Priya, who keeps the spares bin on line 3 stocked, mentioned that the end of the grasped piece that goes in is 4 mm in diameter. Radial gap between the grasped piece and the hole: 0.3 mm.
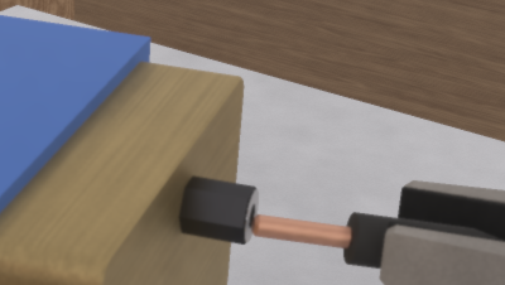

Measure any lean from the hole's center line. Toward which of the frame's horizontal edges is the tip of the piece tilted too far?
Toward the bottom edge

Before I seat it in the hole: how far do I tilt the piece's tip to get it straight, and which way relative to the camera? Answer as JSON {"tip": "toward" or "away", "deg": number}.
{"tip": "away", "deg": 22}

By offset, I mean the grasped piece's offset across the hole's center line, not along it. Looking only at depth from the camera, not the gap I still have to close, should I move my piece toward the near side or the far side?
Toward the far side.

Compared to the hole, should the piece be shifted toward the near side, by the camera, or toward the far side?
Toward the far side, 2.9 mm.

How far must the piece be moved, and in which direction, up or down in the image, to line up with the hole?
1.5 mm up

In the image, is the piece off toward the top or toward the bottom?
Bottom
